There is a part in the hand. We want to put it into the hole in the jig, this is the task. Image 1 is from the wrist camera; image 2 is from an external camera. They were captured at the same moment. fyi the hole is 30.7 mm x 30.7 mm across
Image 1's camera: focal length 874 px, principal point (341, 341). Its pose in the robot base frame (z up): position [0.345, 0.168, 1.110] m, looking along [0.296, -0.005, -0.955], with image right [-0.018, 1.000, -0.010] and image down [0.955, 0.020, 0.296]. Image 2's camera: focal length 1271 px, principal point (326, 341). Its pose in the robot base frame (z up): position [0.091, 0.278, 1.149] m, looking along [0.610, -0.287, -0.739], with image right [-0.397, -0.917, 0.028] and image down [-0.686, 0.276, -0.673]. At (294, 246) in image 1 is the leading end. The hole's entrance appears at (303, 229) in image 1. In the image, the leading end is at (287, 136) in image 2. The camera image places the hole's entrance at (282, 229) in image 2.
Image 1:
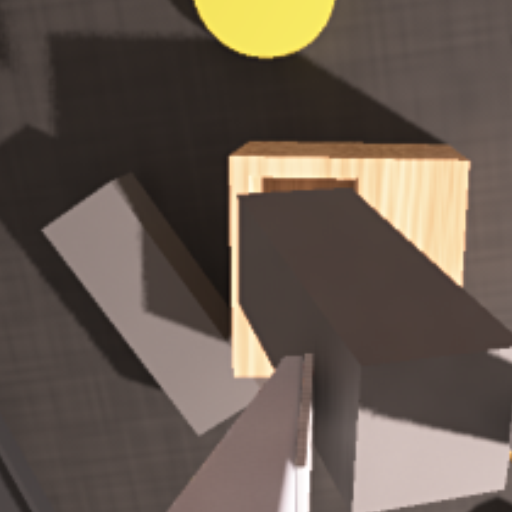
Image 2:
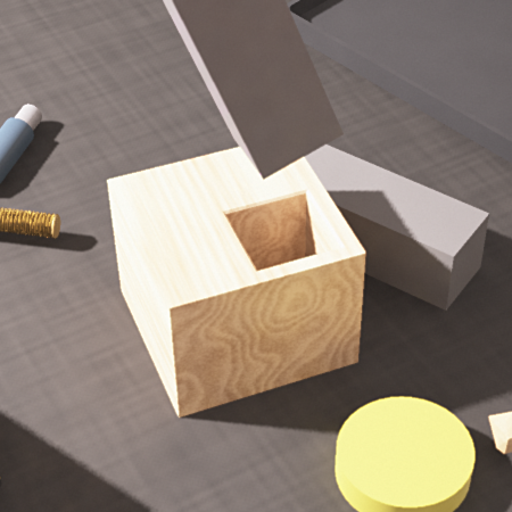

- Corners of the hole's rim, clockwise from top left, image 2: (225, 212), (306, 191), (341, 246), (257, 269)
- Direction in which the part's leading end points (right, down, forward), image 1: [-0.32, -0.44, 0.84]
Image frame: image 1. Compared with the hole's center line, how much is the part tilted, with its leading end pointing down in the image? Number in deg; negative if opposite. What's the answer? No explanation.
-10
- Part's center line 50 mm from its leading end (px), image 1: (360, 331)
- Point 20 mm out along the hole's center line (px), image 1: (299, 242)
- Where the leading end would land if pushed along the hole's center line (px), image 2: (286, 235)
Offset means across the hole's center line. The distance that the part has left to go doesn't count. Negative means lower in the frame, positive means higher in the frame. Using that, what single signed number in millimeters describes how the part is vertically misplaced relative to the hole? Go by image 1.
+3 mm
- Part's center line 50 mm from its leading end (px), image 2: (225, 6)
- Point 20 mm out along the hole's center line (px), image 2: (282, 184)
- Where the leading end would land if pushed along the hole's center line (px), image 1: (303, 218)
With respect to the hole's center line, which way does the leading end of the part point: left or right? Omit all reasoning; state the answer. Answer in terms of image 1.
Left
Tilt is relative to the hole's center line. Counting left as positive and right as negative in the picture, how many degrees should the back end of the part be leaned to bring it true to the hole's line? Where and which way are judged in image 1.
19°
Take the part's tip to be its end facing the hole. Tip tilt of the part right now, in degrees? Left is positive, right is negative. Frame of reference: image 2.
-22°
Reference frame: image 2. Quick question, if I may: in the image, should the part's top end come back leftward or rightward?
It should come back 22° rightward.
